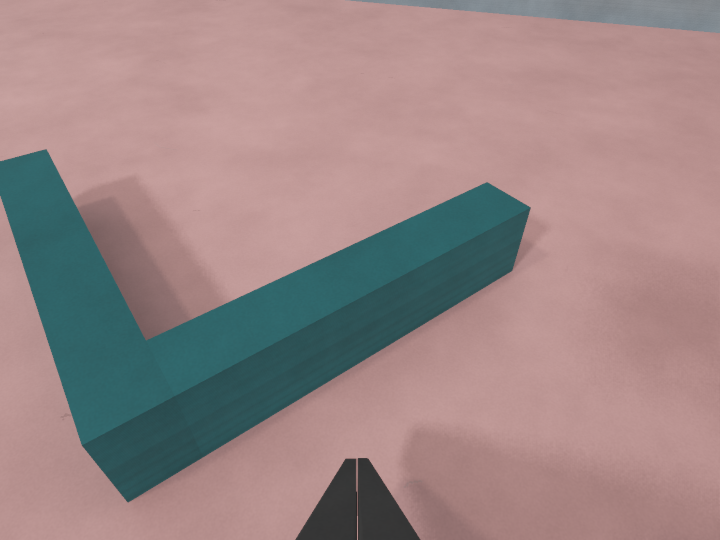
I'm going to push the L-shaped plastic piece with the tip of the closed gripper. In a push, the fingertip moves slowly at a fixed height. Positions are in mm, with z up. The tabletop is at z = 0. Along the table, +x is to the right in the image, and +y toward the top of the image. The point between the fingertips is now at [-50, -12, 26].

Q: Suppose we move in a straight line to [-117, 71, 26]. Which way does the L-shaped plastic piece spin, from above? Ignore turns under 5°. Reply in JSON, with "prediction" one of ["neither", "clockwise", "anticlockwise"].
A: {"prediction": "neither"}
